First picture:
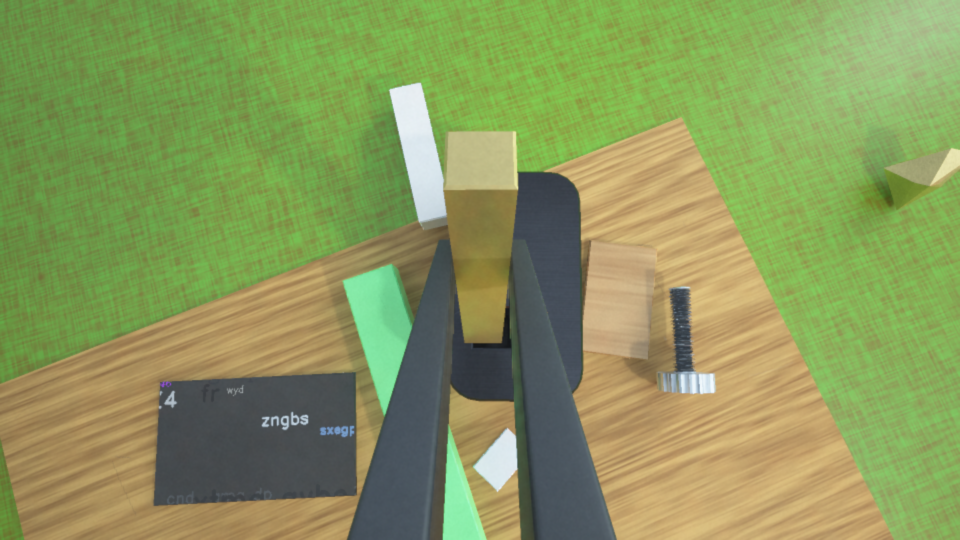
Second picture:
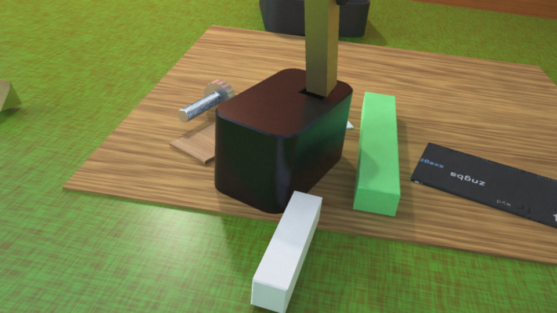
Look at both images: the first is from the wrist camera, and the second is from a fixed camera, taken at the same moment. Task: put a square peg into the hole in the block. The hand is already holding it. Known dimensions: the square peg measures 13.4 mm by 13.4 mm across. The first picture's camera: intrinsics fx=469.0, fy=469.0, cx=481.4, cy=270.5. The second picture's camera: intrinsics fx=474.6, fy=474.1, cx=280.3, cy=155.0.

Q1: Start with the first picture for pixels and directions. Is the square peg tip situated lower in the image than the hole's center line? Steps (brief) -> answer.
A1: Bottom at (483, 325), hole at (493, 327)
Gap along the axis ≈ 3.5 mm
Pushed straight in, it lands at (483, 326)
Its miss has a component of 1.9 px up in the image
Scale that way ≈ 2.67 px/mm
Offset = 1.9 / 2.67 = 0.7 mm
=> no
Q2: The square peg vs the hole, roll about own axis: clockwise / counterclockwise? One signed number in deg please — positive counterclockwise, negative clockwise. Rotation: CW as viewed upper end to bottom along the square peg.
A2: 1
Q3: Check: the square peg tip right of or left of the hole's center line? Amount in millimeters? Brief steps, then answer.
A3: Bottom at (483, 325), hole at (493, 327)
Gap along the axis ≈ 3.5 mm
Pushed straight in, it lands at (483, 326)
Its miss has a component of 10.2 px left
Scale that way ≈ 2.65 px/mm
Offset = 10.2 / 2.65 = 3.8 mm
=> left, 3.8 mm
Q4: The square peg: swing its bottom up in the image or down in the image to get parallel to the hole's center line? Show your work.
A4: Bottom at (483, 325)
50 mm back along its center line: (482, 267)
If it were straight, that would be at (482, 318)
The difference has a component of 52.0 px up in the image
At about 3.7 px/mm, that's 52.0 / 3.7 = 14.1 mm
Its upper end leans asin(14.1 / 50) = 16° that way, so its bottom points down in the image
=> up
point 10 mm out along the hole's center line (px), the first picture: (493, 326)
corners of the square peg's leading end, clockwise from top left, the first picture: (466, 310), (499, 310), (499, 341), (466, 341)
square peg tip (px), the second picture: (321, 88)
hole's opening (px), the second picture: (315, 91)
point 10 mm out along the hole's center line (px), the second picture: (317, 76)
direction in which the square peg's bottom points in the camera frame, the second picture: [0.06, 0.69, 0.72]
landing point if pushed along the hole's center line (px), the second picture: (320, 93)
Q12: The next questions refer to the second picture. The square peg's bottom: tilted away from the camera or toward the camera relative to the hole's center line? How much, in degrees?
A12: away, 15°
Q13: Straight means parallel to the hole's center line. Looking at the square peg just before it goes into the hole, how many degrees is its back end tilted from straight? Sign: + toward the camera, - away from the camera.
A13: +15°
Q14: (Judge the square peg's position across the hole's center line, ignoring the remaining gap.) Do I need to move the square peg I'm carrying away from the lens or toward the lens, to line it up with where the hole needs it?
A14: I need to move it away from the lens.
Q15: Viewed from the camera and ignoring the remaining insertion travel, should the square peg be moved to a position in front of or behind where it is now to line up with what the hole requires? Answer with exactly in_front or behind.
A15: behind
